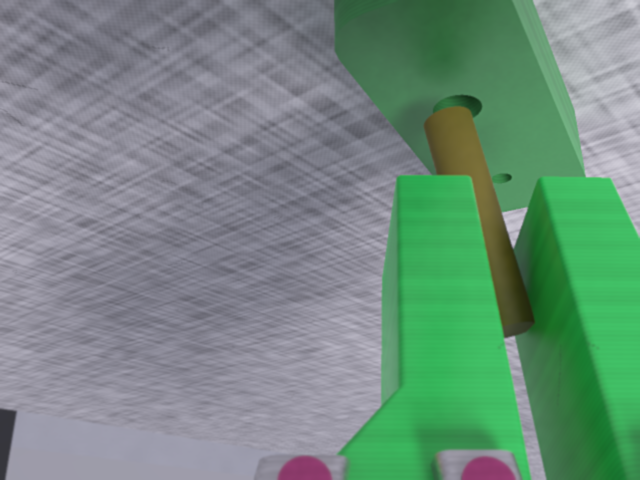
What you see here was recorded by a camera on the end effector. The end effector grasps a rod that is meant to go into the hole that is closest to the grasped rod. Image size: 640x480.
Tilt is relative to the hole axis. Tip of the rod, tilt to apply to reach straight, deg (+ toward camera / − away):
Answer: -3°
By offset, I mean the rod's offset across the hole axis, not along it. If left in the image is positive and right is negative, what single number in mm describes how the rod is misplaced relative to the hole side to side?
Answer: +1.6 mm
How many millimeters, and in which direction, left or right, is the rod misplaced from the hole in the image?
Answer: 1.6 mm, left
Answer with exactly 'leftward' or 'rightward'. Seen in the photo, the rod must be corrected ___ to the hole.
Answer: rightward
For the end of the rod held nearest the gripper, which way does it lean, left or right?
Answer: right
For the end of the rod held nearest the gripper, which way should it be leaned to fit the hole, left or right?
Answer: left
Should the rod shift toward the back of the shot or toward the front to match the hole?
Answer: Toward the back
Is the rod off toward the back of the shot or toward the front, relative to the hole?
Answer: Toward the front
